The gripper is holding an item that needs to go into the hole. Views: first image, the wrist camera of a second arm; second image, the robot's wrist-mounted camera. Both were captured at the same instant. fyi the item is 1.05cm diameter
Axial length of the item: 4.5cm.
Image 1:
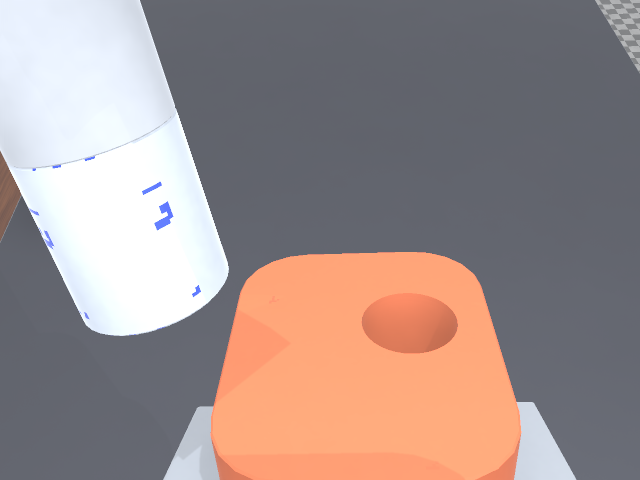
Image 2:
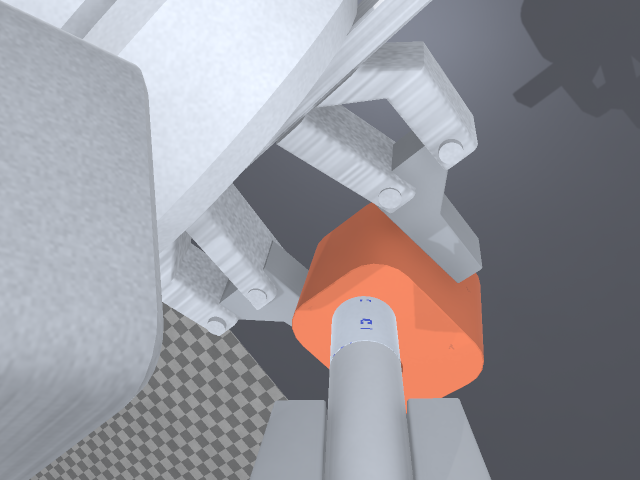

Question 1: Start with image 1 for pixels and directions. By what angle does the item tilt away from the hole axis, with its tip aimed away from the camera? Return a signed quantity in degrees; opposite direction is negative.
-3
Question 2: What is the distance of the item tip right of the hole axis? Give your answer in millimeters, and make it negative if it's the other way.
-21.7
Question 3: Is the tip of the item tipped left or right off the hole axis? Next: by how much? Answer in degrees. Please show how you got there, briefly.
Tip at [158, 292]
10 mm back along its center line: [105, 163]
If it were straight, that would be at [127, 162]
The difference has a component of 24.5 px left
At about 16.02 px/mm, that's 24.5 / 16.02 = 1.5 mm
Its tail end leans asin(1.5 / 10) = 9° that way, so its tip points right
Final answer: Right, 9°
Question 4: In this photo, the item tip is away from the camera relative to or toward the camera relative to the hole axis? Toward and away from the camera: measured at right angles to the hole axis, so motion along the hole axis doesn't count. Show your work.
Image 1: tip at [158, 292], hole at [409, 321]
Image 2: tip at [363, 321], hole at [377, 367]
Let g be the gap along the axis, d the offset away from image 1's camera, and s the offset to the right in image 1
s ≈ -21.7 mm
In image 1 it looks 1.4 mm out along the axis: 0.78 g + 0.62 d + 0.12 s = 1.4
In image 2 it looks -3.3 mm across the axis (right is positive): 0.8 d - 0.59 s = -3.3
Solving: g = 21.1 mm, d = -20.1 mm
Final answer: Toward
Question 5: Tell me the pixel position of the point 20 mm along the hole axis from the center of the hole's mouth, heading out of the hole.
[412, 162]
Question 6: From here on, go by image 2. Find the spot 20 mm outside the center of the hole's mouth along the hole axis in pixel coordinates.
[366, 440]
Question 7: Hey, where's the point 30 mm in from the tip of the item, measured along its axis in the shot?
[368, 463]
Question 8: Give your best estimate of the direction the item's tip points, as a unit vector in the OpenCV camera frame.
[0.04, -0.46, 0.89]
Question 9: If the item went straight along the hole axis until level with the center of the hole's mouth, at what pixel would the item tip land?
[377, 251]
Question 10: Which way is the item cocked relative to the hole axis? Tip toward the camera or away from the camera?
Away
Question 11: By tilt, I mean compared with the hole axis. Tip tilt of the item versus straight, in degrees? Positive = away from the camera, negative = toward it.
+6°
